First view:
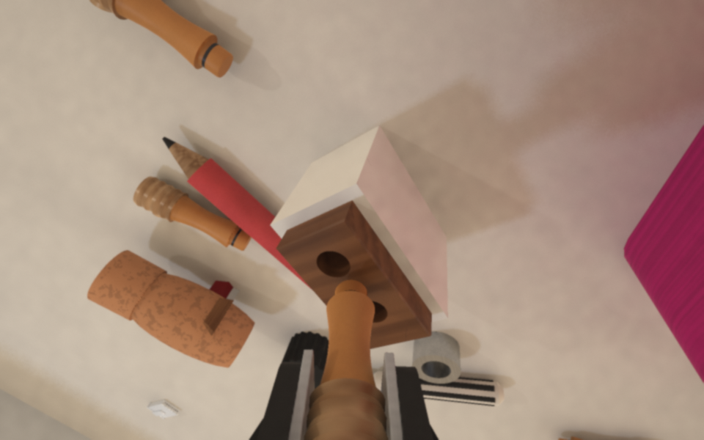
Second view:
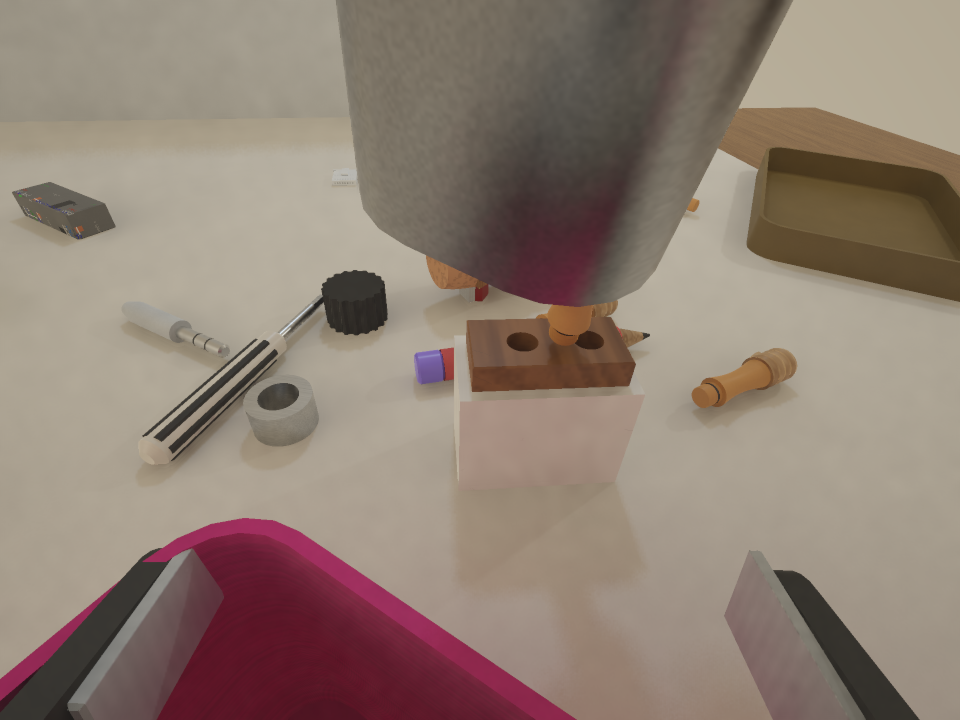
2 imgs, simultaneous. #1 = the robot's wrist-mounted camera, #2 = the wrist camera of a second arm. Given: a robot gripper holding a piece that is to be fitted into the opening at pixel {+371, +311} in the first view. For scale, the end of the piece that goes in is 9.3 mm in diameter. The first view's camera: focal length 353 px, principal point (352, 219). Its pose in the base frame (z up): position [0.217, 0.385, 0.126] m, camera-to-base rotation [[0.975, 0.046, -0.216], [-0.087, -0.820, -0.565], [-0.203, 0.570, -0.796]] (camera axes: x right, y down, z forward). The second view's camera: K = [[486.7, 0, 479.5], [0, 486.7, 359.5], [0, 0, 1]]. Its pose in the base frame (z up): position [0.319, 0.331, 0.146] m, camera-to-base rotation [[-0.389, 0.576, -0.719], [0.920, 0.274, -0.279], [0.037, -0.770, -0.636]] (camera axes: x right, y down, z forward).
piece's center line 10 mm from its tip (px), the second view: (570, 313)
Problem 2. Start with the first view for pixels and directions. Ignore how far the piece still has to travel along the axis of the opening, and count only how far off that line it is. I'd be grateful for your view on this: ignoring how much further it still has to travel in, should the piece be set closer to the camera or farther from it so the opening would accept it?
farther
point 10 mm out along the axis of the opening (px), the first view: (365, 338)
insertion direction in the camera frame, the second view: [-0.04, 0.77, 0.64]
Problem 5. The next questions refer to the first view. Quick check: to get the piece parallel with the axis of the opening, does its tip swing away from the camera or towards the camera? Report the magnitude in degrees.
towards, 10.7 deg
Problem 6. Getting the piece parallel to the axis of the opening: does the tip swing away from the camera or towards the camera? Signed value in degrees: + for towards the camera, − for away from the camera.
10.7
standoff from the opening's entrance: 3 mm
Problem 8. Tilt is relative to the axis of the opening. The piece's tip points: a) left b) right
a
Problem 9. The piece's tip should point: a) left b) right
b
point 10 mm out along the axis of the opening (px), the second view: (525, 315)
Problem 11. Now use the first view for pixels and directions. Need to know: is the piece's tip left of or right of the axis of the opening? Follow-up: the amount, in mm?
left, 7 mm
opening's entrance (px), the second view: (522, 341)
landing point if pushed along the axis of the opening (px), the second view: (561, 342)
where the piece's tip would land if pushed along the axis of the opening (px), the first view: (353, 284)
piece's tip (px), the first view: (351, 292)
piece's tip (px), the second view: (563, 334)
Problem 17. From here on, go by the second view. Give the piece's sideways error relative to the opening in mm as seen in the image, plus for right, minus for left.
+12 mm
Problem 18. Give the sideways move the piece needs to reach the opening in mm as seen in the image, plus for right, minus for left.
-12 mm
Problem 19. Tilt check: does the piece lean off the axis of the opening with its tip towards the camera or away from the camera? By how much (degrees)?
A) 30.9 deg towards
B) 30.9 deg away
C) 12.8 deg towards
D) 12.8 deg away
D
